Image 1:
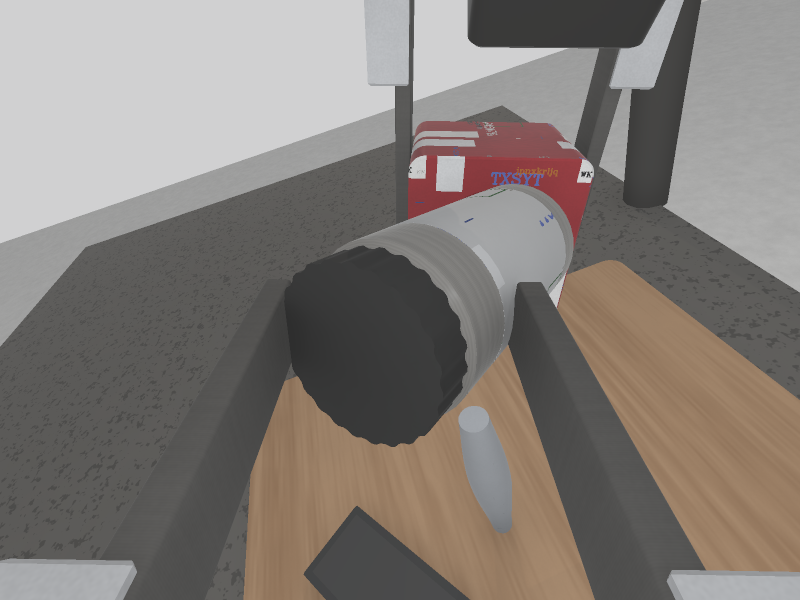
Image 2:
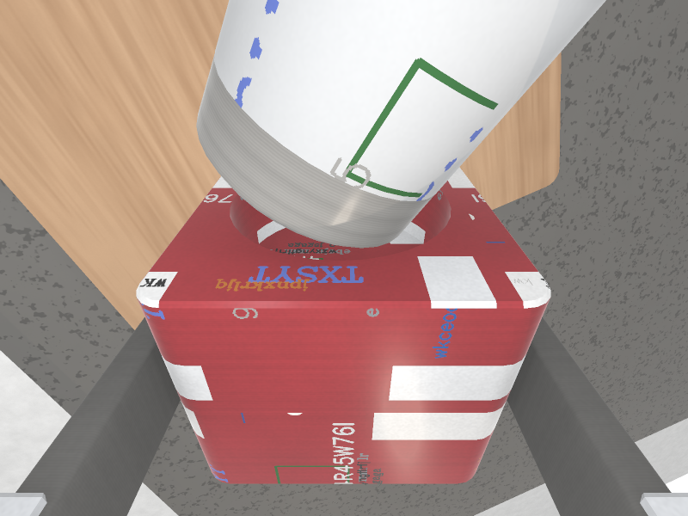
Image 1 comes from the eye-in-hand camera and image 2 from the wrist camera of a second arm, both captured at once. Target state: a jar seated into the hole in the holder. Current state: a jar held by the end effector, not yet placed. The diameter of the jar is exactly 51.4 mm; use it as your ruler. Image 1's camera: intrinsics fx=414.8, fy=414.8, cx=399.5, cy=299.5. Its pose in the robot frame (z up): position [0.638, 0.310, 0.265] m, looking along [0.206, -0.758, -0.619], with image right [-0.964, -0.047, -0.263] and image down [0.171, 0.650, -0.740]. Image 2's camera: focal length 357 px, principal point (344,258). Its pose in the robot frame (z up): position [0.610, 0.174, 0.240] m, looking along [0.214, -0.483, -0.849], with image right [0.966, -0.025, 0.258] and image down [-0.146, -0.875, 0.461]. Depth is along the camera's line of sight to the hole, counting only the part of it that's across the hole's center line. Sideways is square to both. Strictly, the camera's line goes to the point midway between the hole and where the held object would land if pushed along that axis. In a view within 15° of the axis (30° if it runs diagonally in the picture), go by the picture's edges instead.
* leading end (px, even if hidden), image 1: (513,243)
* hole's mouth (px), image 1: (491,249)
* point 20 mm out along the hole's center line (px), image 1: (496,270)
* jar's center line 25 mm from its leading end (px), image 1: (491,258)
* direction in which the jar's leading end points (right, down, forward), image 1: [0.55, -0.35, 0.76]
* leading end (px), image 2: (310,169)
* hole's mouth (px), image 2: (340,199)
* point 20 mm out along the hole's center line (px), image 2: (340,124)
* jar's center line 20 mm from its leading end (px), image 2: (353,91)
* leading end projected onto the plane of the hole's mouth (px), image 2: (312,216)
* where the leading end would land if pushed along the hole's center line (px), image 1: (509,230)
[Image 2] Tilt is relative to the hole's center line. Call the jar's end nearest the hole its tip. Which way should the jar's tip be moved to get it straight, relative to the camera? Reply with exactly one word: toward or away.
toward
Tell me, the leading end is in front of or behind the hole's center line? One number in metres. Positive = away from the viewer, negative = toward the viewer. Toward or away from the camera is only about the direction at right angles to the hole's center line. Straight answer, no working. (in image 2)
-0.0094
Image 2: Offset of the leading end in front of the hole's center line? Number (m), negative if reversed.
0.0094
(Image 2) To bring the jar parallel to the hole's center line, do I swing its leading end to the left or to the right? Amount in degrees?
28.8° right
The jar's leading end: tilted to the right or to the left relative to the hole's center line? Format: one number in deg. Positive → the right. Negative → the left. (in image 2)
-28.8
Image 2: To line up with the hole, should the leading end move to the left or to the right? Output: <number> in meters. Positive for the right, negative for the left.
0.0074
